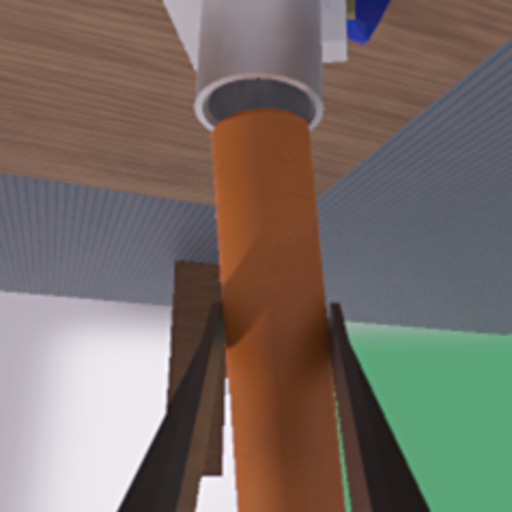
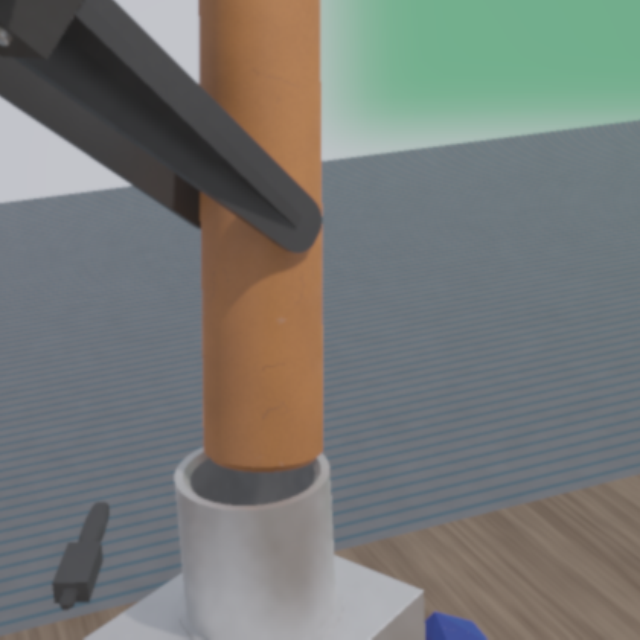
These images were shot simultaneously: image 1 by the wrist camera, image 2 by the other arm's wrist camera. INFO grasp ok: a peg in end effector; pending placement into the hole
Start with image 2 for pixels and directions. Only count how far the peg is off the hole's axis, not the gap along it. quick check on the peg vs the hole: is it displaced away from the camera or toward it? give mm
away from the camera, 2.7 mm

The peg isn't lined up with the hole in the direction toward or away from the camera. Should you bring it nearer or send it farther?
Nearer

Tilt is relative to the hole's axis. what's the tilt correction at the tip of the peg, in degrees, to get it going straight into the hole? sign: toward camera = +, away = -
-10°

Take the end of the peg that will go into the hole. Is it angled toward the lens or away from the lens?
Toward the lens

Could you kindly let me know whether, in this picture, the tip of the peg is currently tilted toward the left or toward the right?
The tip is tilted toward the left.

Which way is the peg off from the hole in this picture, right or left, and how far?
Right, 3.2 mm

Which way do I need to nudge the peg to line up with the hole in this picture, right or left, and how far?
Left, 3.2 mm
